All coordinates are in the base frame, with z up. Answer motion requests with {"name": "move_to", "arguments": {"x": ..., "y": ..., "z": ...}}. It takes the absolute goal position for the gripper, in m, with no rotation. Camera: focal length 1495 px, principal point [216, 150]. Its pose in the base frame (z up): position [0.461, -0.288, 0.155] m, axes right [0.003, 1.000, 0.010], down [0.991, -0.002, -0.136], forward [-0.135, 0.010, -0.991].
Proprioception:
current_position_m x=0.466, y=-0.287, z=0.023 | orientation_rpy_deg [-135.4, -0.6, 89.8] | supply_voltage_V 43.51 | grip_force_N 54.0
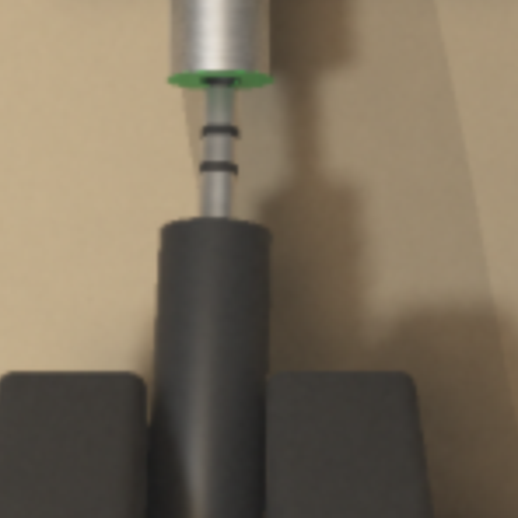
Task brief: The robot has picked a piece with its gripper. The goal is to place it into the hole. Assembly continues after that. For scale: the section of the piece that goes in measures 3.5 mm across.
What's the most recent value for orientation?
[-135.4, -0.6, 89.8]
